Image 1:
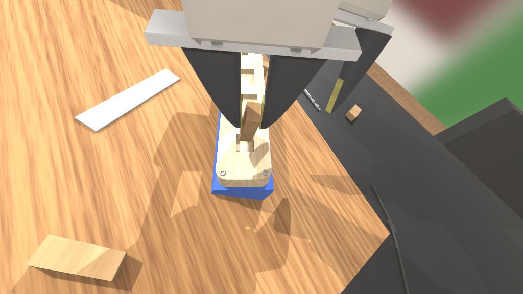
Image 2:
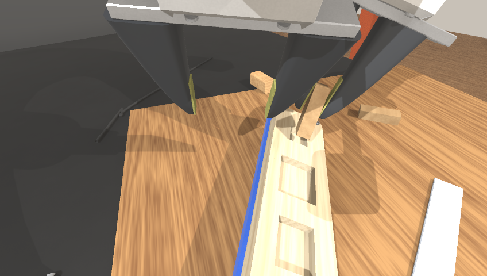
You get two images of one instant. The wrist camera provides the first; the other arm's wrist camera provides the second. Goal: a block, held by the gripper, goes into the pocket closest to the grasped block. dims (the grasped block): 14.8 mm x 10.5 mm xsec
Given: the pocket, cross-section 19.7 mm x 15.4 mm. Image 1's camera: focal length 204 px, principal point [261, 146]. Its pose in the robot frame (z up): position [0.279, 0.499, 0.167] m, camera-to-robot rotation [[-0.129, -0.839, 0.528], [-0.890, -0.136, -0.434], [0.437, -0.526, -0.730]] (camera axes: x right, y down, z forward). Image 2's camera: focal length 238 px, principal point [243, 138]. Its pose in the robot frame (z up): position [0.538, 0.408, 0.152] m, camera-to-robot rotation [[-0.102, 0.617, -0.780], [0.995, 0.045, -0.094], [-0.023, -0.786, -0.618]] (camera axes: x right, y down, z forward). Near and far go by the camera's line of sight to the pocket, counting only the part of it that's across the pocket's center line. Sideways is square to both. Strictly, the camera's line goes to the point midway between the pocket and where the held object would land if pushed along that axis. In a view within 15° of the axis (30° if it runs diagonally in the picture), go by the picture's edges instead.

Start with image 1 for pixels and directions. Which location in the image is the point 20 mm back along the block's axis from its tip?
[249, 123]

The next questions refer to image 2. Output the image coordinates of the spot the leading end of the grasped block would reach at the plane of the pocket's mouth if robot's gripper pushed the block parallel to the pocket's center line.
[298, 139]

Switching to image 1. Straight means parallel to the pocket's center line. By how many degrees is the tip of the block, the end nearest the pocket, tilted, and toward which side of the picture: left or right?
8° to the left

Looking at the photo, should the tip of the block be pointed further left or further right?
It should be pointed further right.

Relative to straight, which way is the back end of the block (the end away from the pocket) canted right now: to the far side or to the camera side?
Camera side

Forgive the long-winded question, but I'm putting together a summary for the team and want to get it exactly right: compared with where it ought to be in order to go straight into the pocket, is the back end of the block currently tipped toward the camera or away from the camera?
Toward

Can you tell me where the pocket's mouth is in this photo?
[245, 142]

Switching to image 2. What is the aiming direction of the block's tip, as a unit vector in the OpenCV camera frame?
[-0.25, 0.88, 0.42]

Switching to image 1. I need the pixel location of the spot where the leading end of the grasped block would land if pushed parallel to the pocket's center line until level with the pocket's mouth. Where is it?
[245, 137]

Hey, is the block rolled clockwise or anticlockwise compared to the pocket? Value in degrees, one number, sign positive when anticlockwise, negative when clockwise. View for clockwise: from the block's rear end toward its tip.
-3

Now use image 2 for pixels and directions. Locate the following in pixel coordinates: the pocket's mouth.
[298, 135]

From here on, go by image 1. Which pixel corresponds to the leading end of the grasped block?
[245, 133]

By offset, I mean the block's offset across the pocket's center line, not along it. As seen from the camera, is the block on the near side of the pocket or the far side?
far

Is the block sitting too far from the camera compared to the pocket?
Yes

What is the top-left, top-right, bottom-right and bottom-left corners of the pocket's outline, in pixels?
[236, 133], [253, 133], [254, 151], [236, 151]

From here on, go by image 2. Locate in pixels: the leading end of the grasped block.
[302, 134]

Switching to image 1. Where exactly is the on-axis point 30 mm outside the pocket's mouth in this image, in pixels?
[245, 119]

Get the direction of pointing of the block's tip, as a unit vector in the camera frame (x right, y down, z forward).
[-0.22, 0.33, 0.92]

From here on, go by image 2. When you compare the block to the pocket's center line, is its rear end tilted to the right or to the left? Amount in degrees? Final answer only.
Left, 12 deg
